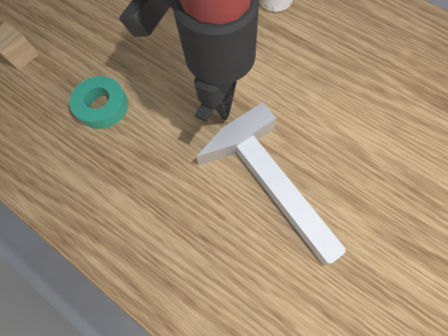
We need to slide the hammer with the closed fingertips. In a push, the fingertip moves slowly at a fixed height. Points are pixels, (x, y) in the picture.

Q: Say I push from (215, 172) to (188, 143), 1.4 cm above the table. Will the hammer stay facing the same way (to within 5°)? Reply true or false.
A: false
